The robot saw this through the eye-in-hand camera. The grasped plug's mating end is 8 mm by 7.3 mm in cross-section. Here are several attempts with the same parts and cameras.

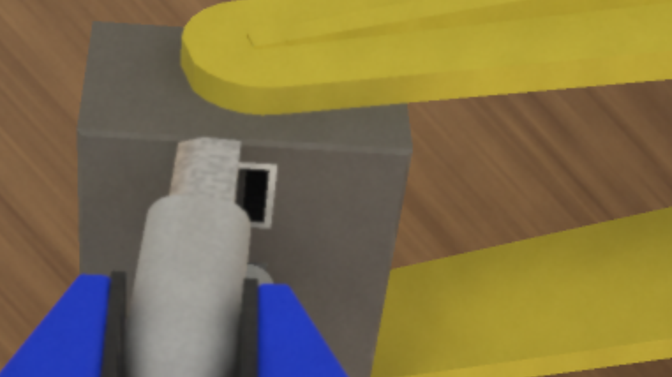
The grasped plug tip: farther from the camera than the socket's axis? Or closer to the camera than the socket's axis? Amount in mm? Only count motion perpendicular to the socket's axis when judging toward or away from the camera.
5 mm closer
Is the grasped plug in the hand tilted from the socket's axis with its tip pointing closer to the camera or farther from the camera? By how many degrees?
0.3° closer
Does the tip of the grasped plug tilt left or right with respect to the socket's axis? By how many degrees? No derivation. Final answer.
3.9° right
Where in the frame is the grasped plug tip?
[208, 163]
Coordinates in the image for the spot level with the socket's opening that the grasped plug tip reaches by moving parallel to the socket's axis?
[208, 161]
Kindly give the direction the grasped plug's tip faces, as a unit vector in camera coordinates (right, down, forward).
[0.04, -0.69, 0.72]
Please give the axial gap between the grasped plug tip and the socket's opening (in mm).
0

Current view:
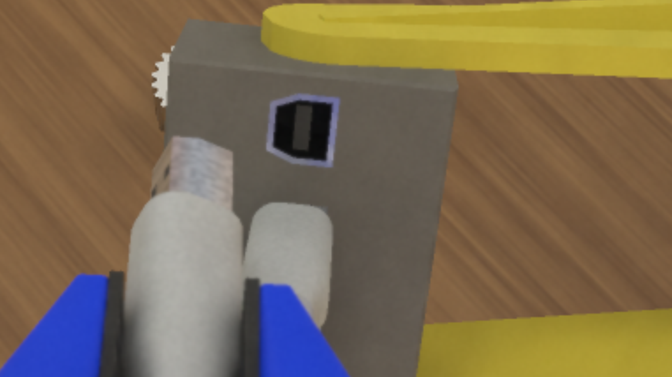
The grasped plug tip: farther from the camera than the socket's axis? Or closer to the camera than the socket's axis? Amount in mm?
2 mm closer
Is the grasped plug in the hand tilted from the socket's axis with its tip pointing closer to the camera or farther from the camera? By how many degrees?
18.6° closer
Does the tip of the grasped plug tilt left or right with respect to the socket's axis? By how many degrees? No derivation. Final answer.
8.1° left
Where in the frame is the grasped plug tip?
[190, 163]
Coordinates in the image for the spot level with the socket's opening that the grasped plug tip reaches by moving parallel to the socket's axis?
[214, 96]
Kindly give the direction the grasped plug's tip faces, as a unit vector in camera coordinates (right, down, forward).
[-0.03, -0.69, 0.72]
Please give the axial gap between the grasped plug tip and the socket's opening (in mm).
29

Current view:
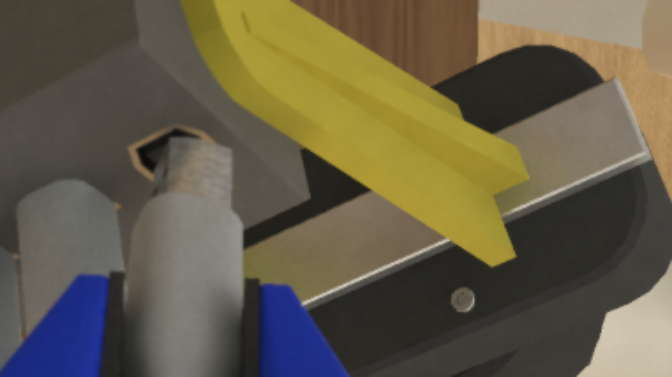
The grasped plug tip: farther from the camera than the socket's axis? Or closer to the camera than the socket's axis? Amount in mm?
2 mm closer
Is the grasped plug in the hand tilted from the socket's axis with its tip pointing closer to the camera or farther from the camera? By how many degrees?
14.9° farther
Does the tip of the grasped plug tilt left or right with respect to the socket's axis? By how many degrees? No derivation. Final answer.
7.9° right
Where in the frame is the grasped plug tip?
[190, 163]
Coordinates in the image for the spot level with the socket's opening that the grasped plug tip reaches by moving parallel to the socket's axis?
[186, 139]
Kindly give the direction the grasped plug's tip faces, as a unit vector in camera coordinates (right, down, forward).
[-0.03, -0.69, 0.72]
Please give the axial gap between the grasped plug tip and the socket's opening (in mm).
4

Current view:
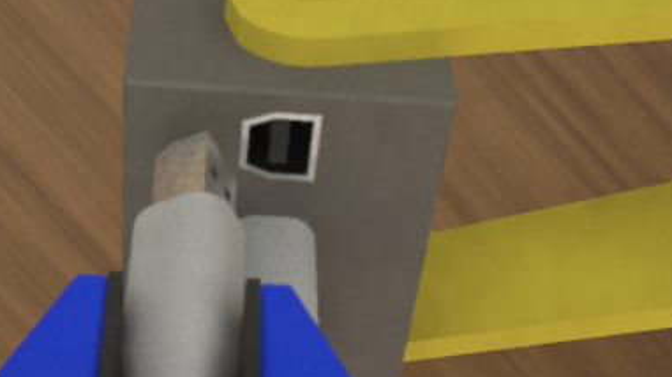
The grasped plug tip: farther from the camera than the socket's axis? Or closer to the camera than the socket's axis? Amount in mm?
1 mm closer
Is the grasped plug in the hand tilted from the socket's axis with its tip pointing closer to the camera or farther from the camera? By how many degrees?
0.0°
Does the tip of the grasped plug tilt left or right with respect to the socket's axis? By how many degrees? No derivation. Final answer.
0.4° right
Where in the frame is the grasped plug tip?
[194, 163]
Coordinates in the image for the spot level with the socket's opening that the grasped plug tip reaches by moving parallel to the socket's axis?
[195, 139]
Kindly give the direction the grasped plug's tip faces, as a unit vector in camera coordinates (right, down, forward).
[-0.01, -0.69, 0.72]
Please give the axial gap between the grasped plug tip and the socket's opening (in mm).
5

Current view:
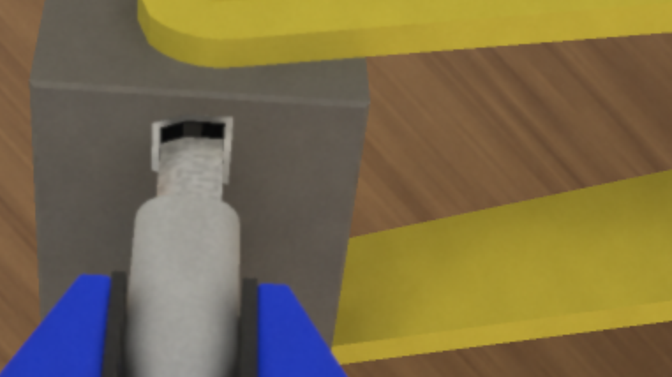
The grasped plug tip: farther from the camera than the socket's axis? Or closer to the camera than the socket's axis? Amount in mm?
0 mm
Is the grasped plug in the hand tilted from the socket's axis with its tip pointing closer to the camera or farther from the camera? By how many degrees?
0.0°
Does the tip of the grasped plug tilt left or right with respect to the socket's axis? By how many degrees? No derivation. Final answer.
0.0°
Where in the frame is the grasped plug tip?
[190, 163]
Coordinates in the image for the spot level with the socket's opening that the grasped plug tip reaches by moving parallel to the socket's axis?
[191, 148]
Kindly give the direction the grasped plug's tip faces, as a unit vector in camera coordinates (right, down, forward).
[-0.03, -0.69, 0.72]
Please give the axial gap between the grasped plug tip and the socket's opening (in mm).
3

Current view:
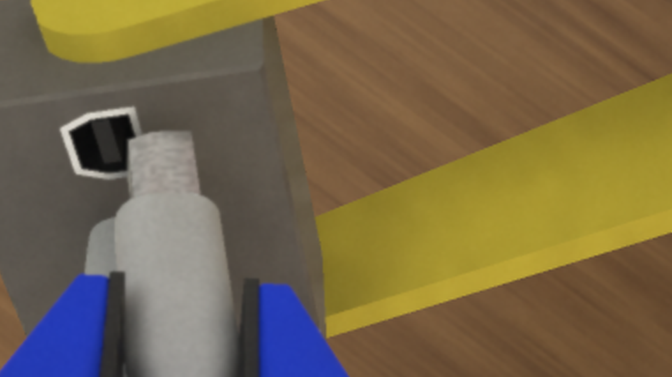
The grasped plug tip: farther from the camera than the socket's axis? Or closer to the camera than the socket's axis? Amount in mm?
2 mm closer
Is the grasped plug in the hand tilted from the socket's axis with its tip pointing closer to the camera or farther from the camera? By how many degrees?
1.4° closer
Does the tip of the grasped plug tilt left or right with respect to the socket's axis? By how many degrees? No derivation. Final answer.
7.3° left
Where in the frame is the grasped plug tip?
[158, 156]
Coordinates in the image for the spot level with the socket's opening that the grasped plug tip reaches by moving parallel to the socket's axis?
[160, 137]
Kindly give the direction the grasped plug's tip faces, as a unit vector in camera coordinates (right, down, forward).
[-0.15, -0.72, 0.68]
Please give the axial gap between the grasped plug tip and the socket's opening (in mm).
4

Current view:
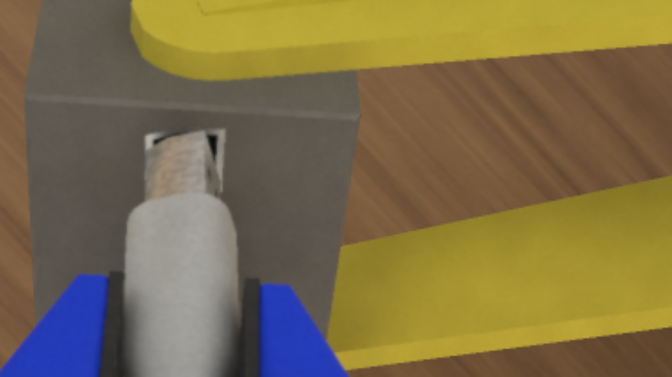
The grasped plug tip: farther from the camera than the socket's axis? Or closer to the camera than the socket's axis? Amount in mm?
3 mm closer
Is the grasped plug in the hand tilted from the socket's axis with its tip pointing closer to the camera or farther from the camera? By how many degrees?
0.6° closer
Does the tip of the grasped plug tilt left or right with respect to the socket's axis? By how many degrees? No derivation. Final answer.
1.8° left
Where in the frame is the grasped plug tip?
[182, 160]
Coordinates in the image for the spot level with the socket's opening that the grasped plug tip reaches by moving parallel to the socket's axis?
[183, 143]
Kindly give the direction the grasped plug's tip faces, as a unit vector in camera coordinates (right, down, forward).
[-0.06, -0.70, 0.71]
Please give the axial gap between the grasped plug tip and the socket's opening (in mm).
3

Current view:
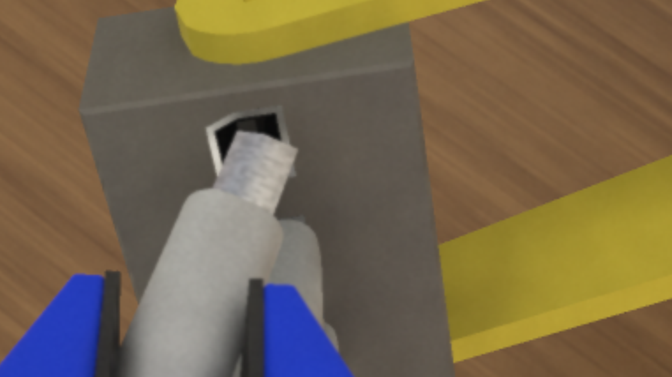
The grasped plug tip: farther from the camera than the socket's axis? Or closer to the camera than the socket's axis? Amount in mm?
1 mm closer
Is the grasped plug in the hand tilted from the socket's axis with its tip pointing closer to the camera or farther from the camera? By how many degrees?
9.1° closer
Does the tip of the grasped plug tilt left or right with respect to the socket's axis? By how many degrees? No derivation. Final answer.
14.3° right
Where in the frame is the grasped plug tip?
[259, 158]
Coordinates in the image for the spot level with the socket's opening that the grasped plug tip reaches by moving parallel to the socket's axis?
[260, 143]
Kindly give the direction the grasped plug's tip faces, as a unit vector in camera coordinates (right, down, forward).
[0.24, -0.71, 0.66]
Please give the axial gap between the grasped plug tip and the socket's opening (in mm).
3
